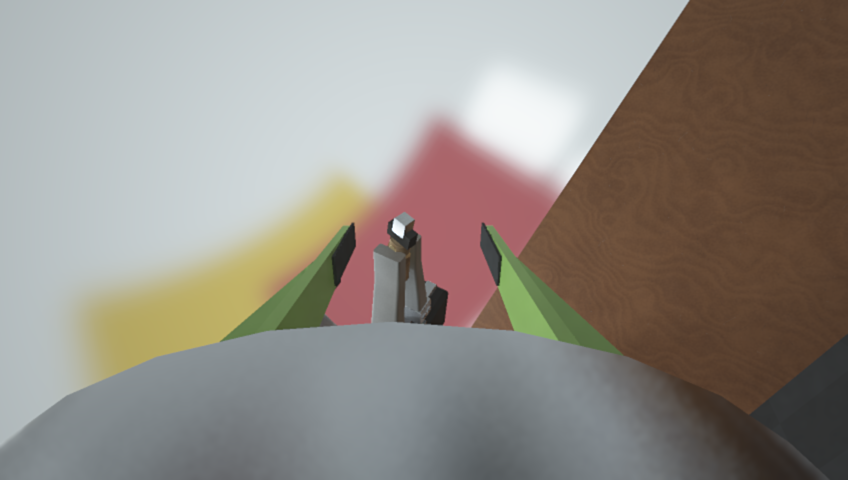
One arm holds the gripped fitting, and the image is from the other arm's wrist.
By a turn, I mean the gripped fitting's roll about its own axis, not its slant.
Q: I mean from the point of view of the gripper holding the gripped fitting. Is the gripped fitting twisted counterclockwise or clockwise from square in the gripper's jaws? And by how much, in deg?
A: Counterclockwise, 12°

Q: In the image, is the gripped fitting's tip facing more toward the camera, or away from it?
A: Toward

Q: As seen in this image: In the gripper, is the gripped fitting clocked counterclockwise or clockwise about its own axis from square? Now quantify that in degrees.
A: Clockwise, 12°
